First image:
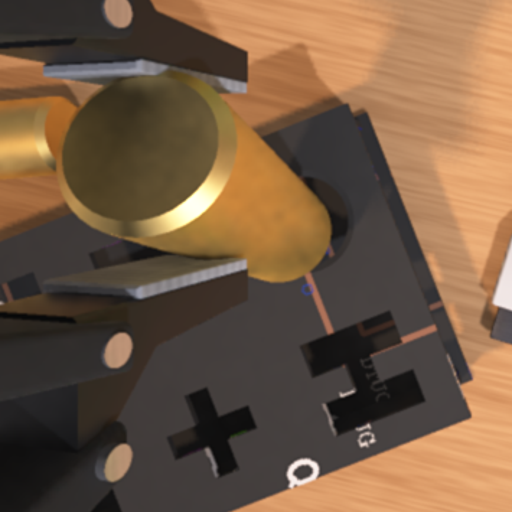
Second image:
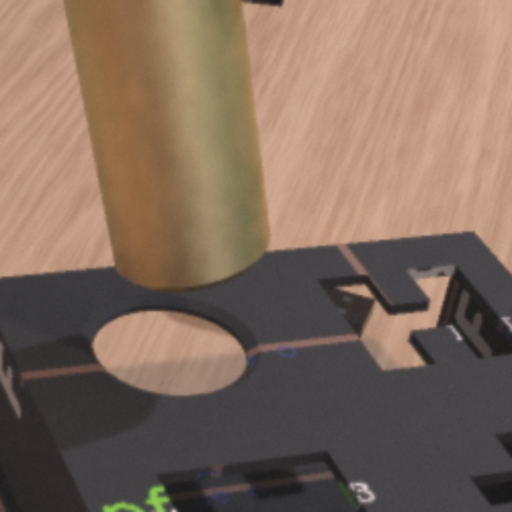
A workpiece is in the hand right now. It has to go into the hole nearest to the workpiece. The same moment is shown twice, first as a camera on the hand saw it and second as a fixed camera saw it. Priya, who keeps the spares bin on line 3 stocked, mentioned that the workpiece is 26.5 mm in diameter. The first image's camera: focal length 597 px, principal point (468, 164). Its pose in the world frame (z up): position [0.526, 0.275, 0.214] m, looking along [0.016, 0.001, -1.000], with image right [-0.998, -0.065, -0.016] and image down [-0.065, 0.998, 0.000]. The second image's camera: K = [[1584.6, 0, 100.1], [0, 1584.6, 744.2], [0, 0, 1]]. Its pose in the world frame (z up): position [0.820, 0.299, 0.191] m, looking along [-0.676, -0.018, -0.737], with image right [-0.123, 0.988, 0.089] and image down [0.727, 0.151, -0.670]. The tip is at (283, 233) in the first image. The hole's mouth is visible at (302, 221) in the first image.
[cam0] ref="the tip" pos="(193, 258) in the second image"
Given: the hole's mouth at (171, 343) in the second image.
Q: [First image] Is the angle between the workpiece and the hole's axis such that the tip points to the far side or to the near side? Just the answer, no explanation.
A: Far side

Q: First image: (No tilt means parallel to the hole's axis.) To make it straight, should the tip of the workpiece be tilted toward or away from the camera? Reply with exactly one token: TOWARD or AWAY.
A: TOWARD

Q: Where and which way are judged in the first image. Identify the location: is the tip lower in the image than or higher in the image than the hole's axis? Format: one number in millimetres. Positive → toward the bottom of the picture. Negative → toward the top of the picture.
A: +1.6

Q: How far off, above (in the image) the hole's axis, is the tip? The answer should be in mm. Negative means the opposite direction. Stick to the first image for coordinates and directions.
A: -1.6

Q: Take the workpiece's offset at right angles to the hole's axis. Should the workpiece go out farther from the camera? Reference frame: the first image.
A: No

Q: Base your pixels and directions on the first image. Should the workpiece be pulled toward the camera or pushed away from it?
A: pulled

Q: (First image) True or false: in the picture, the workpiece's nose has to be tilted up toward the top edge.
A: True

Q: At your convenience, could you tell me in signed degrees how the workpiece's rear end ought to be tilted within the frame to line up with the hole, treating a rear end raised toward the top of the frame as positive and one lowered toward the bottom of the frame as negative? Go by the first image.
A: -14°
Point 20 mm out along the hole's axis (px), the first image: (280, 228)
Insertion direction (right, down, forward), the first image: [0.02, 0.00, 1.00]
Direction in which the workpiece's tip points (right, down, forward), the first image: [-0.03, 0.27, 0.96]
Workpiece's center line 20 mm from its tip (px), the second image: (175, 143)
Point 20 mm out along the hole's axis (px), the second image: (185, 240)
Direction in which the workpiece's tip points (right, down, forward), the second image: [0.18, 0.71, 0.68]
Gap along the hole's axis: 17.0 mm
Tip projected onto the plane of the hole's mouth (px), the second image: (180, 345)
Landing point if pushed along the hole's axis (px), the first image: (302, 227)
